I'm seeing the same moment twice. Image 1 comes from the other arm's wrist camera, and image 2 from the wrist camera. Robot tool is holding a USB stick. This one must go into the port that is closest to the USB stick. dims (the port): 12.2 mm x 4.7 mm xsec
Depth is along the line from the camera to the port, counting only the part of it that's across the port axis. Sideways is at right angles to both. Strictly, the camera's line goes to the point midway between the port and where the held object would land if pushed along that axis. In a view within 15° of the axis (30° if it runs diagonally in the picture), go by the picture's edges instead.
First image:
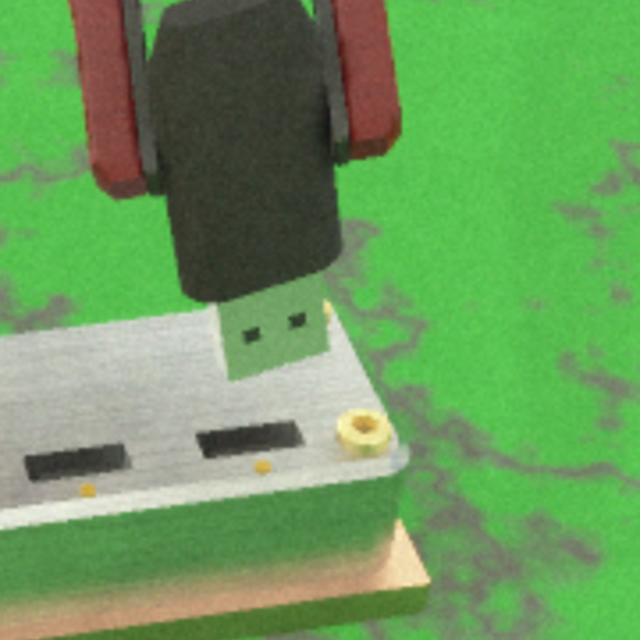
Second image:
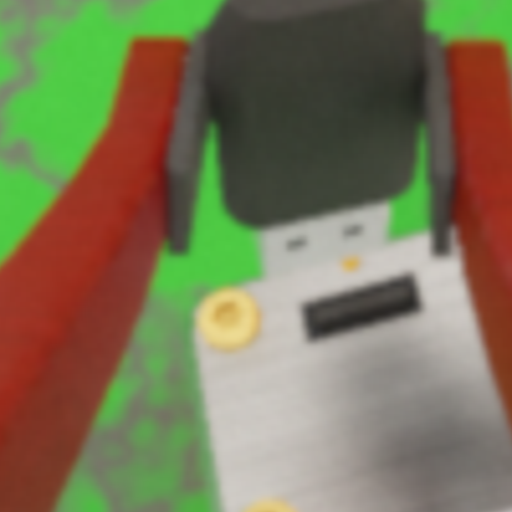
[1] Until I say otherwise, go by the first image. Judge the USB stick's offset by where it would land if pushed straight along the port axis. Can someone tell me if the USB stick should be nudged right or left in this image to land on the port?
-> It should be nudged left.

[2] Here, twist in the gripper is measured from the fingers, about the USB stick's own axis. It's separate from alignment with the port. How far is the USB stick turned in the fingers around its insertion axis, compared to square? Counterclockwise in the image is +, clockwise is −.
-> 15°

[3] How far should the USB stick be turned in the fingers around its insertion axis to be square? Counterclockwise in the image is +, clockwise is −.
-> -15°

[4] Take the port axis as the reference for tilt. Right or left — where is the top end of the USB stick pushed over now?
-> It is pushed over to the left.

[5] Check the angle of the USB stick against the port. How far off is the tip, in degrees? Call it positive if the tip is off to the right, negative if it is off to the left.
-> +12°
